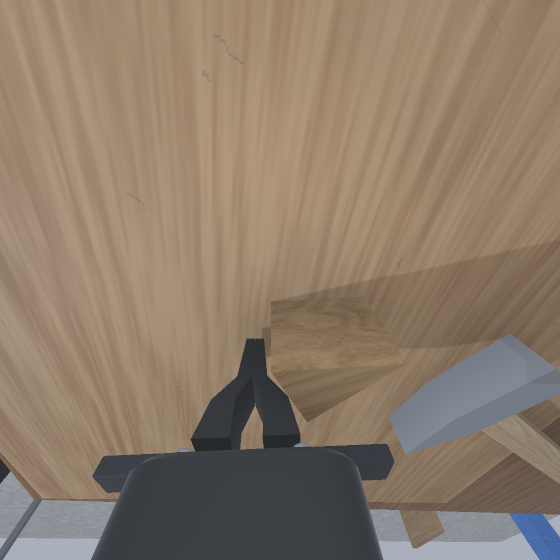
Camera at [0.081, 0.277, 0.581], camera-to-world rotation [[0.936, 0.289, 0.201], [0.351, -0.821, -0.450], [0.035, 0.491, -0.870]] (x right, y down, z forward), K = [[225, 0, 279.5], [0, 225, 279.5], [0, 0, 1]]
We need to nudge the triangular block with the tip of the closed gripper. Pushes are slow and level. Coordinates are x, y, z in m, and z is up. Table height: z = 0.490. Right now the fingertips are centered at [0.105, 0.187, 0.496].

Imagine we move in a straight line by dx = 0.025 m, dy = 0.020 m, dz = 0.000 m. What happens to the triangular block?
It slides, and turns counterclockwise by about 35° (seen from above).

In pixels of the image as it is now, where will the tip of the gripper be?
[314, 338]

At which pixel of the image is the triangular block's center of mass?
[317, 345]

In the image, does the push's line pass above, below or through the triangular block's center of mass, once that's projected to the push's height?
Below it

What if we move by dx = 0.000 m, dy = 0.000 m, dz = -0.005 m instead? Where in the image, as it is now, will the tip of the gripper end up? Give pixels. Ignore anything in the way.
[257, 346]

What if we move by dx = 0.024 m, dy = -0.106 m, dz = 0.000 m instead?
[244, 454]

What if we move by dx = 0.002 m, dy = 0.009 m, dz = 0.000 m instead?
[264, 342]

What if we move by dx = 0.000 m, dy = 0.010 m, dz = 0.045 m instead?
[257, 437]
